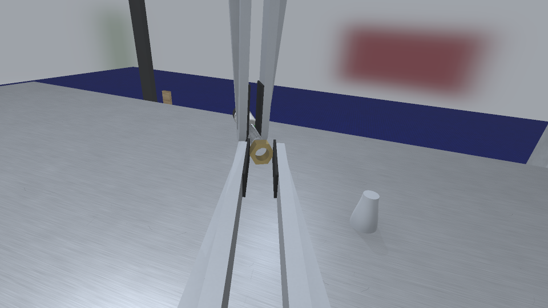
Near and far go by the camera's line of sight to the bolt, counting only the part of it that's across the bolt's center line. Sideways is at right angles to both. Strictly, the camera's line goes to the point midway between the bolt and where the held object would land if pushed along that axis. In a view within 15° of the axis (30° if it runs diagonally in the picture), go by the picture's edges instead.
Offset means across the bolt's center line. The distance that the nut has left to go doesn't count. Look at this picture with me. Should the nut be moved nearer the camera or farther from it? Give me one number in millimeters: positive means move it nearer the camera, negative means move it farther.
+1.2 mm
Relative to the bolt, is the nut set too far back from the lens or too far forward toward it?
Too far back from the lens, 1.2 mm.
